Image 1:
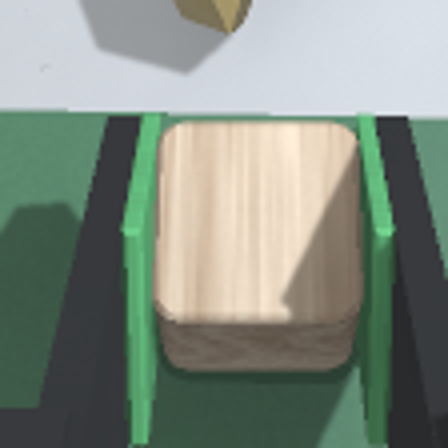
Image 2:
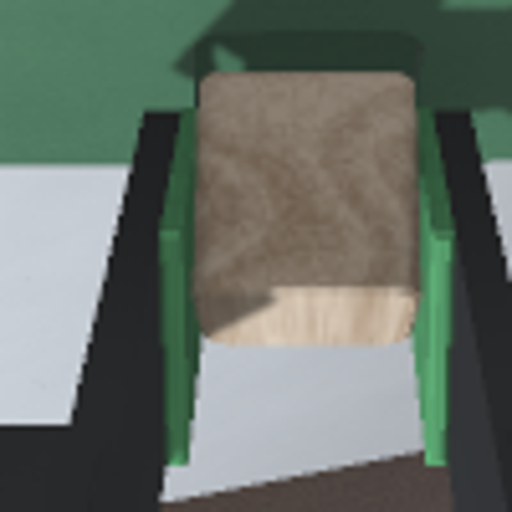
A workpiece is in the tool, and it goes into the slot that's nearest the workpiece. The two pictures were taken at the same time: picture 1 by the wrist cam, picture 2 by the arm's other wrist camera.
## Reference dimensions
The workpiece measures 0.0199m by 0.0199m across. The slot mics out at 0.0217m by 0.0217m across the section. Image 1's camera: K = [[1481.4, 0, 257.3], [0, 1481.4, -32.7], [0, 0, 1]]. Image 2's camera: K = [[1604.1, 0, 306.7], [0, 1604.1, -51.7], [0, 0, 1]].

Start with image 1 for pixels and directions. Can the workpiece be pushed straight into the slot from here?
No. Swing the workpiece's back end 5° down in the image, pivoting on its leading end. Then push it straight in.
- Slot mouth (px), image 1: (258, 281)
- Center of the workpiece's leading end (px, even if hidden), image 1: (257, 277)
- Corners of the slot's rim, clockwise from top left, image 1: (165, 182), (358, 186), (357, 385), (154, 380)
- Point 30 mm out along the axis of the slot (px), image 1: (251, 217)
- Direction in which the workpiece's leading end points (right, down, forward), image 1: [0.00, 0.47, 0.88]
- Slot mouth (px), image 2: (305, 85)
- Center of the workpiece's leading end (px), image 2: (307, 107)
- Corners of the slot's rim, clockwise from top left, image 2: (189, 32), (427, 30), (408, 131), (197, 133)
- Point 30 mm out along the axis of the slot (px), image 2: (313, 393)
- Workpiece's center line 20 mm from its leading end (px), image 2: (307, 314)
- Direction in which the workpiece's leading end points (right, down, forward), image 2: [0.00, -0.90, 0.44]
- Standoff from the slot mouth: 2 mm
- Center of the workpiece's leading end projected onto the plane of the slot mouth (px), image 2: (306, 84)
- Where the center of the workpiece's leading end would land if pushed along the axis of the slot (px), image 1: (258, 282)
